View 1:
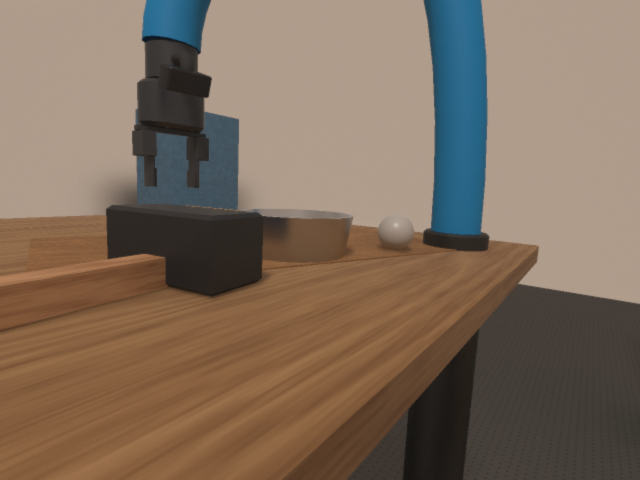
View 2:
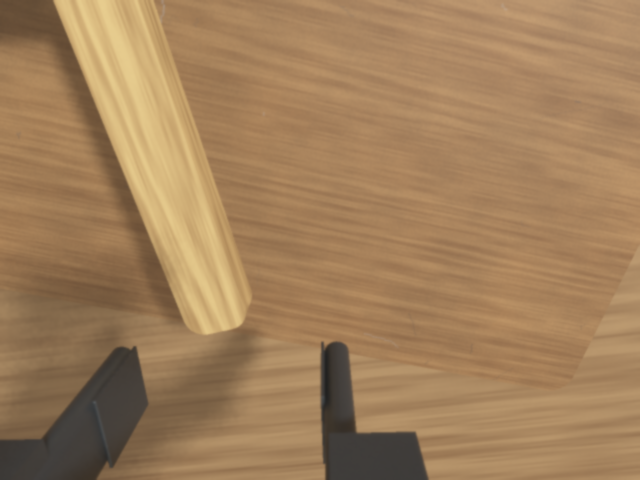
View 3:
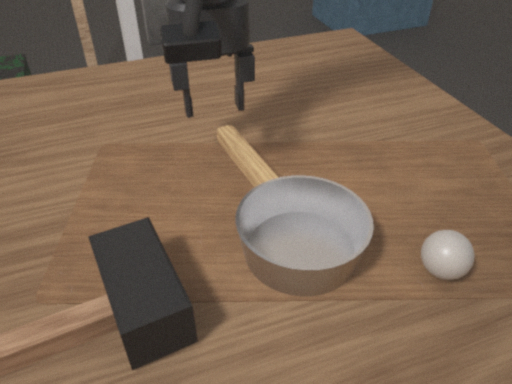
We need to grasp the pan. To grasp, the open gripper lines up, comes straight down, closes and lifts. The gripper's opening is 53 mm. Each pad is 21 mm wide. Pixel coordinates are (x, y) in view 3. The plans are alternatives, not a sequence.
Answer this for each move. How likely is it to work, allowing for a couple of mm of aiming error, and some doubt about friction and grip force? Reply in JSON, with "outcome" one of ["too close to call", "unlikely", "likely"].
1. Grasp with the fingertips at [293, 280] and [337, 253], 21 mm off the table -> {"outcome": "unlikely"}
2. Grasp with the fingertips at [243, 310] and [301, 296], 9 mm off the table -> {"outcome": "unlikely"}
